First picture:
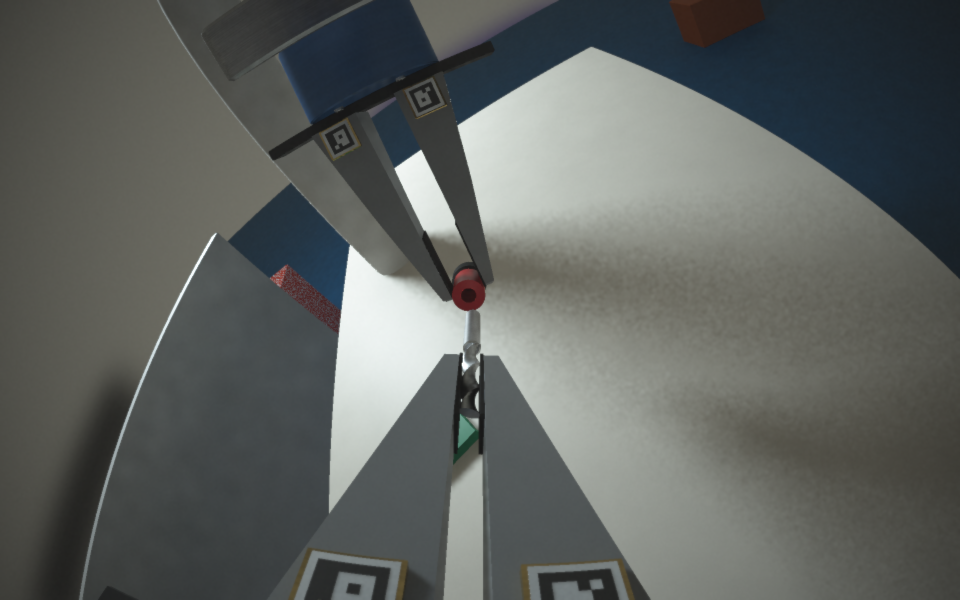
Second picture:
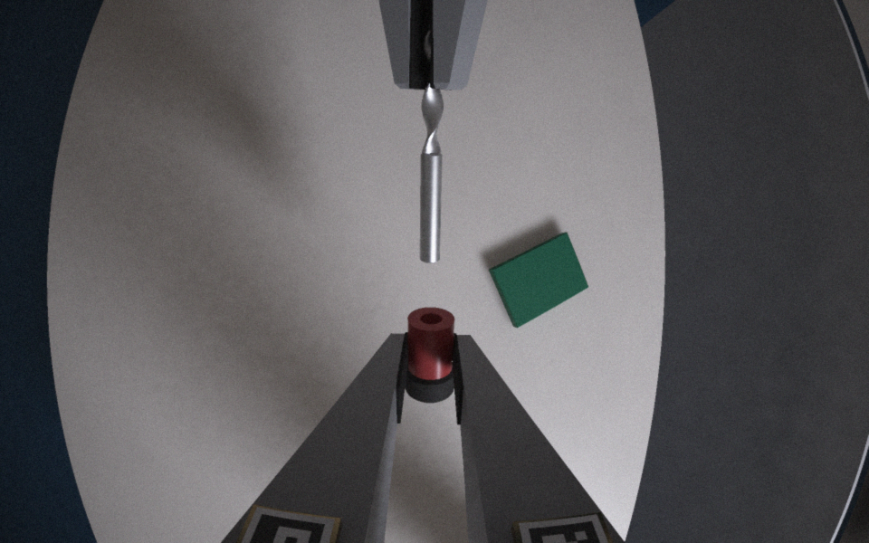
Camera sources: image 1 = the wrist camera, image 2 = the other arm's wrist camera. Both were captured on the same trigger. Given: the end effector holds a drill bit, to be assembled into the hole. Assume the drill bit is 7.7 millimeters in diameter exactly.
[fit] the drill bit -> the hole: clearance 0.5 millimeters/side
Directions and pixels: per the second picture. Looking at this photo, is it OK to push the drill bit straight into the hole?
Not yet. Move the drill bit 1.0 mm right and 4.2 mm towards the camera. Then slide it straight in.
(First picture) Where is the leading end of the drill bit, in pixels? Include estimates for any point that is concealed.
(473, 316)
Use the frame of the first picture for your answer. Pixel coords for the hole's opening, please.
(468, 295)
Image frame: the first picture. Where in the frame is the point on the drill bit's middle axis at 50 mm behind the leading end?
(471, 358)
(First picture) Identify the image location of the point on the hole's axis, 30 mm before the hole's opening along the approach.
(467, 314)
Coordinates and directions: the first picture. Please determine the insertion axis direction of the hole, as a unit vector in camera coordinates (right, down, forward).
[-0.01, -0.33, 0.95]
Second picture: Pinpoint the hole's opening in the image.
(431, 318)
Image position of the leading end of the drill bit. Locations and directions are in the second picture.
(429, 260)
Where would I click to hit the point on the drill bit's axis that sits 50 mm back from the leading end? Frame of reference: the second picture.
(432, 127)
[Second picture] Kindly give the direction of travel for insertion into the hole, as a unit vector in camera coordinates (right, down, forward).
[-0.02, 0.92, 0.40]
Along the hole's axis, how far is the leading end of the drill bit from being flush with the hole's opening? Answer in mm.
23.1 mm
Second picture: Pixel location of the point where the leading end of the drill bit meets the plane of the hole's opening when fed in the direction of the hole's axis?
(428, 313)
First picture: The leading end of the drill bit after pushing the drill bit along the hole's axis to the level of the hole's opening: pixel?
(473, 301)
